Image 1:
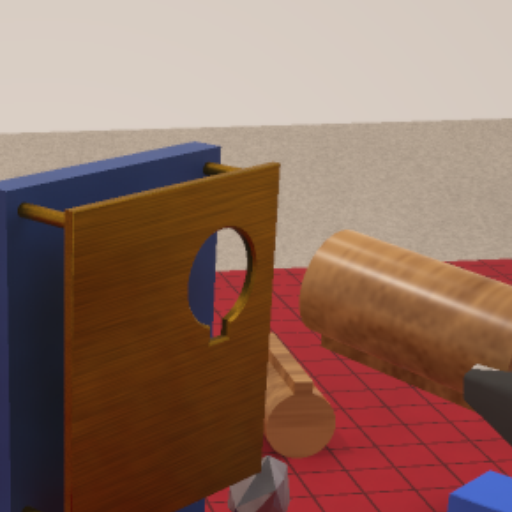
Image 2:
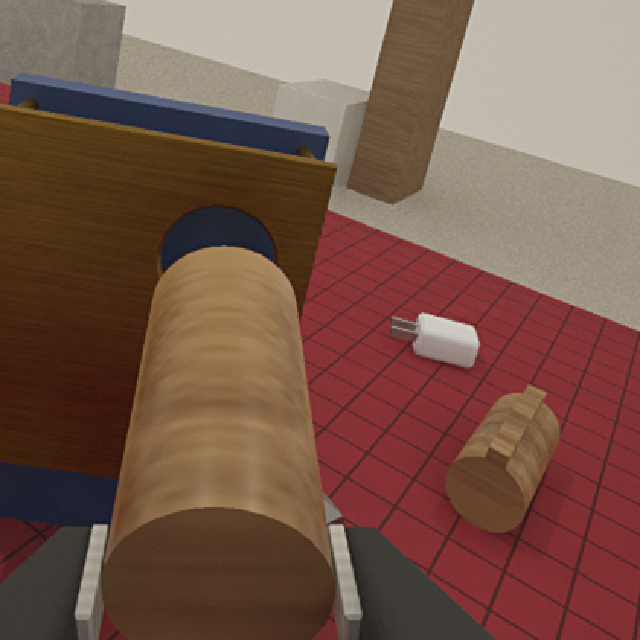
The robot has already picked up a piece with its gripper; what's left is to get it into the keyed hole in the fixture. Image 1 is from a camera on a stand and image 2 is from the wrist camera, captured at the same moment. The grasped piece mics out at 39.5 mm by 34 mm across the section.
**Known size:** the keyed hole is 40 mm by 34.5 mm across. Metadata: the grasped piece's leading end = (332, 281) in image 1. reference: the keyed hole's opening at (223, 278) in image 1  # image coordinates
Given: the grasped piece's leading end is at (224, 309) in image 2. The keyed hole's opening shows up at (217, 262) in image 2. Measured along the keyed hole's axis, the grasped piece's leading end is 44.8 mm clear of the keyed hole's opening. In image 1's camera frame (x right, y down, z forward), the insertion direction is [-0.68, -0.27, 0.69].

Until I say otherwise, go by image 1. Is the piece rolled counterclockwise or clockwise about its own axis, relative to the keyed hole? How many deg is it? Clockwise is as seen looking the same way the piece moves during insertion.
counterclockwise, 10 degrees
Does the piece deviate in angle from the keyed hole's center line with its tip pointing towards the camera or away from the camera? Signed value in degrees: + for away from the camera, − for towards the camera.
-2
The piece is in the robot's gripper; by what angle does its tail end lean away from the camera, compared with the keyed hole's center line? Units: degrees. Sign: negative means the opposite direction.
2
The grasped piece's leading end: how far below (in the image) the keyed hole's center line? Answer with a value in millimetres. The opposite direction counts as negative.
-8.3
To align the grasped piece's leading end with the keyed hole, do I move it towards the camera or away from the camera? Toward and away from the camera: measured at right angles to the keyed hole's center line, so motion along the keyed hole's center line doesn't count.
away
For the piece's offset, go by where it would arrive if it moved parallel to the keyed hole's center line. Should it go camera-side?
No.
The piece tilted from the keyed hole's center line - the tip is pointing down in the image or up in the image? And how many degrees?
up, 6 degrees
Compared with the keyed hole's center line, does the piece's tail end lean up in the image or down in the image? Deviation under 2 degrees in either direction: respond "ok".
down
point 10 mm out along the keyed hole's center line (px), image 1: (245, 284)
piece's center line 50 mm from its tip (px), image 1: (471, 334)
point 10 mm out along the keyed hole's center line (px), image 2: (217, 277)
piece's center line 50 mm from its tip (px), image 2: (220, 477)
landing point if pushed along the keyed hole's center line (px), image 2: (223, 235)
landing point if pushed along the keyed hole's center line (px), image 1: (224, 253)
